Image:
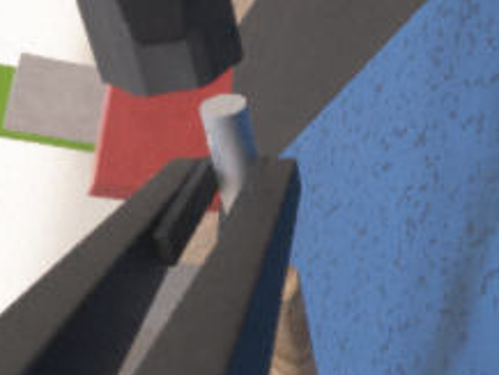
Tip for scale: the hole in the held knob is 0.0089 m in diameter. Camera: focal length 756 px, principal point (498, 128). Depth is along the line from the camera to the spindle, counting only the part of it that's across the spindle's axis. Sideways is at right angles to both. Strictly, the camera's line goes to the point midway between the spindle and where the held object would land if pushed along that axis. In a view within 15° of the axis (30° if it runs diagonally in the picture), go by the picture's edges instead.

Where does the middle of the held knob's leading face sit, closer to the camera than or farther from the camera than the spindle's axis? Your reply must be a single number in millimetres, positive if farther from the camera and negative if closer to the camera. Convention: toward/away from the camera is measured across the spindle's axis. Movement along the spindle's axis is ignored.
-6
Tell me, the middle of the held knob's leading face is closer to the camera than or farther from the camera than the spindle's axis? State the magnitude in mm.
6 mm closer
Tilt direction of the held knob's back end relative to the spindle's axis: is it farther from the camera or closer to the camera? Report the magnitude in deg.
1.5° closer
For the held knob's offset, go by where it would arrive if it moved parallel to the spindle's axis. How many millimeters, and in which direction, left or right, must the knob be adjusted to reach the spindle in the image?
7 mm, right
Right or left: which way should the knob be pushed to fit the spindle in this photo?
It should be pushed to the right.
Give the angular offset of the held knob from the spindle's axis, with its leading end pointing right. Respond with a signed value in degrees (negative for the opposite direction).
0.4
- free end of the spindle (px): (223, 104)
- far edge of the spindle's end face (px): (220, 94)
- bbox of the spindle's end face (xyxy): [200, 94, 246, 116]
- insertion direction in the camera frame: [0.00, 0.85, 0.53]
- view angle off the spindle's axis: 61.8°
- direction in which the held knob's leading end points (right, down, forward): [-0.01, 0.83, 0.55]
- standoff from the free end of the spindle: 13 mm
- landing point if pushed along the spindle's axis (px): (190, 128)
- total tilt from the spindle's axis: 1.6°
